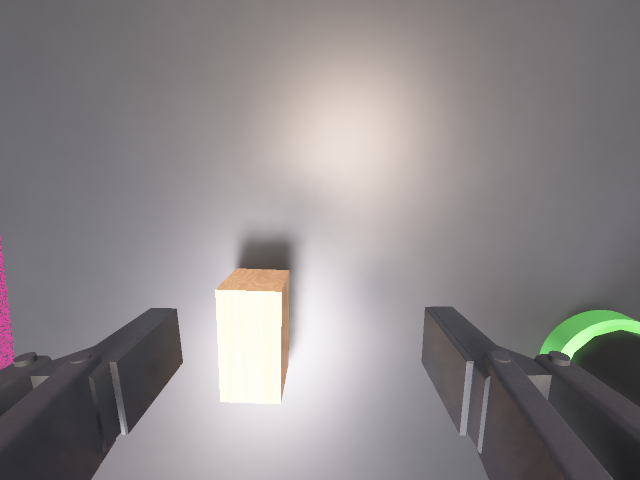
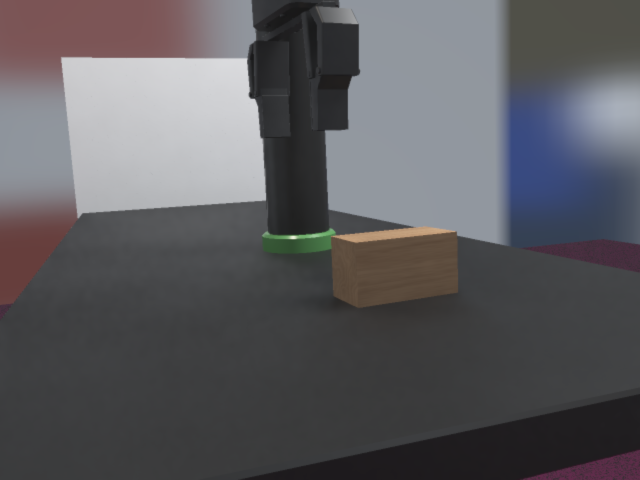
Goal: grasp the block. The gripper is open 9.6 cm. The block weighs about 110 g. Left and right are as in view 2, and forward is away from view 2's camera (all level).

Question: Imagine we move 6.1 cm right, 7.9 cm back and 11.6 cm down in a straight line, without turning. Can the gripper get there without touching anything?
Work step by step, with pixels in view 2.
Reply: Path of the gripper's tip: (299, 134) to (394, 299)
Height above the table: 12.7 cm to 1.1 cm
After 10.6 cm, a finger hits the block at (330, 237).
Answer: No
